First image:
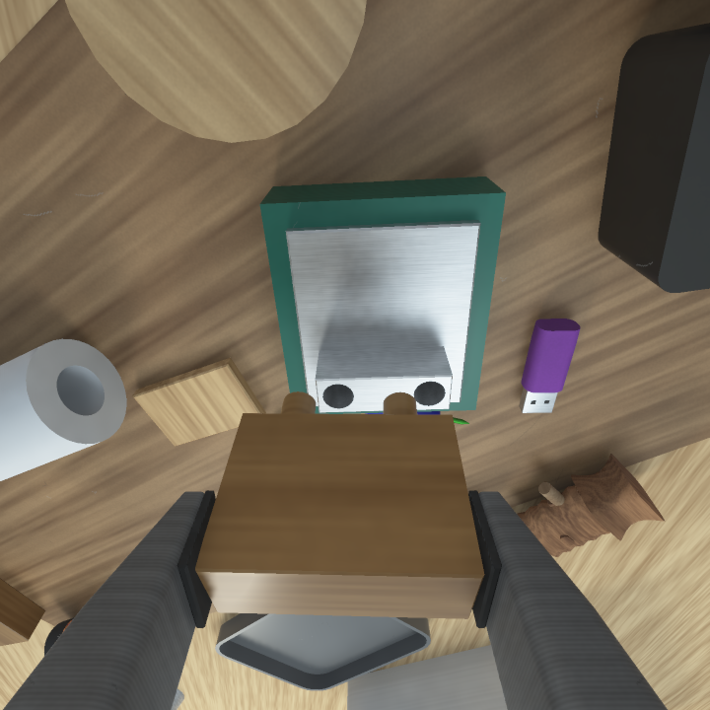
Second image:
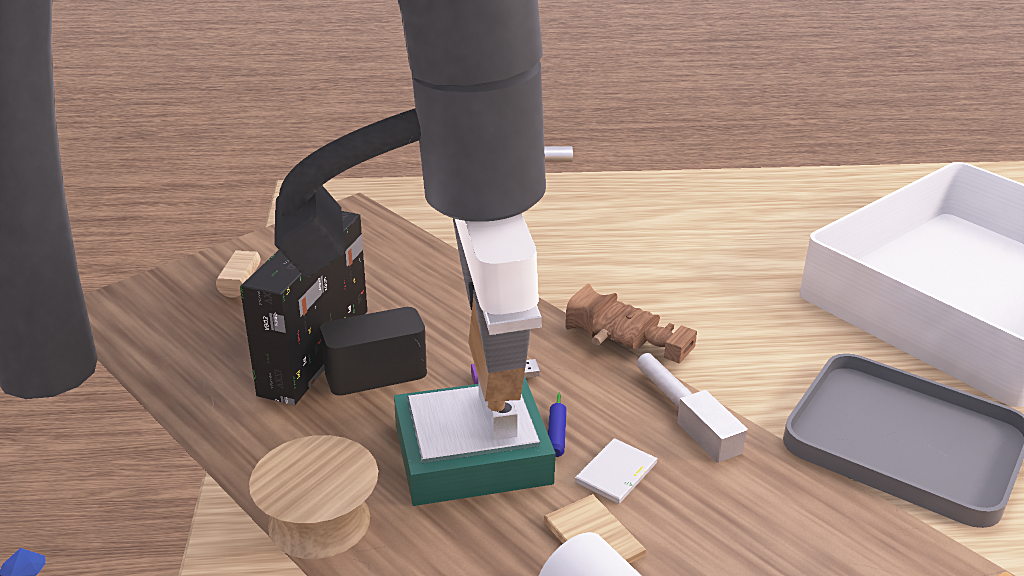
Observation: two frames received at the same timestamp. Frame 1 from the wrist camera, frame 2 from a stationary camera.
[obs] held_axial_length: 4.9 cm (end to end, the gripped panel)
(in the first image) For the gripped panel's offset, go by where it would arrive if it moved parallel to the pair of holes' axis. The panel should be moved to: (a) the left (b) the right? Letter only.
b

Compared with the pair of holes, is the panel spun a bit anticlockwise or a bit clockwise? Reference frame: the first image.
clockwise

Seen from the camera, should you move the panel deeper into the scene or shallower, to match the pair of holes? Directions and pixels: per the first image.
Deeper

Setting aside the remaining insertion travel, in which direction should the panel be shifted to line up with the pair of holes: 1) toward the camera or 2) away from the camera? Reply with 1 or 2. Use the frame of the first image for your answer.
2

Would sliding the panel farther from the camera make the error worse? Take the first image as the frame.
No

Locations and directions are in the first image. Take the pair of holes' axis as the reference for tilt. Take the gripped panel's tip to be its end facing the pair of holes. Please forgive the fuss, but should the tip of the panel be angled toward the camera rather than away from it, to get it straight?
No

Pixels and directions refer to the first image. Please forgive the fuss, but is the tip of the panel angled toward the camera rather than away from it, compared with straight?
Yes

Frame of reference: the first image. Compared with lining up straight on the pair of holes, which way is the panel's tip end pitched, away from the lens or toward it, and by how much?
Toward the lens, 6°
